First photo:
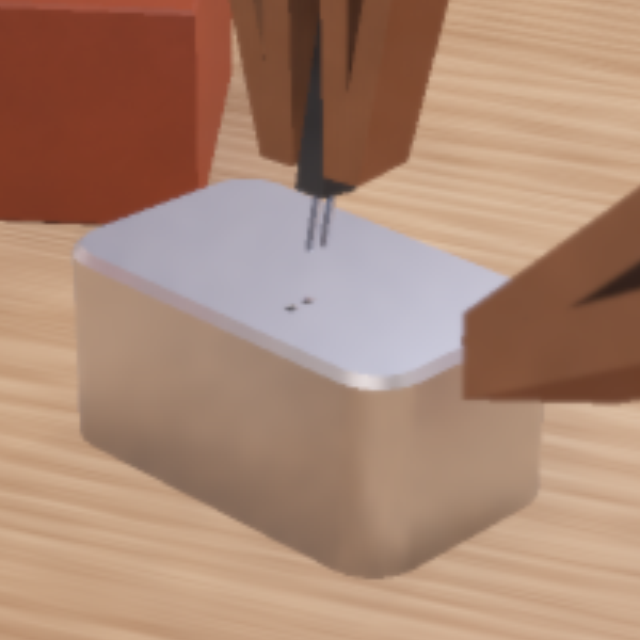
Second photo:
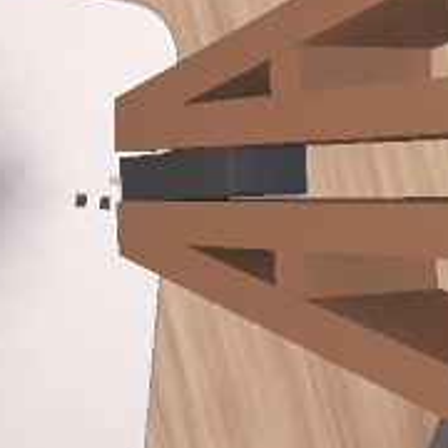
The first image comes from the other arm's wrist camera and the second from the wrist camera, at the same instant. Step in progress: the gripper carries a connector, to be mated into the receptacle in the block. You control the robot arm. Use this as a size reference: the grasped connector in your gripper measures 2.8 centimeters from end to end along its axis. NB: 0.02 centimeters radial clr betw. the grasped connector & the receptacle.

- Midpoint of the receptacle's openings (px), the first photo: (299, 303)
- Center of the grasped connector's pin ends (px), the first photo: (317, 248)
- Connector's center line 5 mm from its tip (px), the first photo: (323, 202)
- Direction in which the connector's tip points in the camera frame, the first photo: [-0.17, 0.90, 0.40]
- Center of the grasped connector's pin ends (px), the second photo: (127, 180)
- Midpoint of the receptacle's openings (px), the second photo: (94, 201)
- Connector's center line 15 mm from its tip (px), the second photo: (195, 175)
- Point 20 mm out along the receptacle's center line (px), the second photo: (221, 202)
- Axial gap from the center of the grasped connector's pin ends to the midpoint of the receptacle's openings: 7 mm
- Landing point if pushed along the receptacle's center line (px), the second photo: (89, 180)
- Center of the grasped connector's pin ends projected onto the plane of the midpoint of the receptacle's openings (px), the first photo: (316, 307)
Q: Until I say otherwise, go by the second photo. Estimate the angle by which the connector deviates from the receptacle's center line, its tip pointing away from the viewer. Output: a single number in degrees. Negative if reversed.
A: +11
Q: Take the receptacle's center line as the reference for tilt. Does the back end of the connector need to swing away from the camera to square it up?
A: Yes
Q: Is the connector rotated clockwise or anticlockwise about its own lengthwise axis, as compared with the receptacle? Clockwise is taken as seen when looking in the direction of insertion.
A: Anticlockwise
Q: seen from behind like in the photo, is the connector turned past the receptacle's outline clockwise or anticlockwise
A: anticlockwise
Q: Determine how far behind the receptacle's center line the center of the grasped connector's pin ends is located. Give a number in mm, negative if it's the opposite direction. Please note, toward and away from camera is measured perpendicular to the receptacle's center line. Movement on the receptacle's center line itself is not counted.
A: -1
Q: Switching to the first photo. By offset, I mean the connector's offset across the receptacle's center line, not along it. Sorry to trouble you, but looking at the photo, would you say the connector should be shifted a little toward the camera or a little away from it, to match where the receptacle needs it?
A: away
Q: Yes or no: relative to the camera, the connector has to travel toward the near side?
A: No
